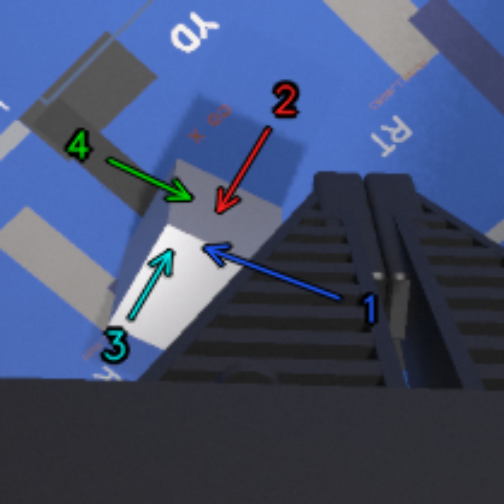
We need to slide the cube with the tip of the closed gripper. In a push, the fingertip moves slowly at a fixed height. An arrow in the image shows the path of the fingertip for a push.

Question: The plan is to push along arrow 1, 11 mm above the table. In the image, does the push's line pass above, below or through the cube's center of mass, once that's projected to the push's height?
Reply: Through it

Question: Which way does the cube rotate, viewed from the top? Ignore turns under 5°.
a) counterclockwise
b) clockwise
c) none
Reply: c
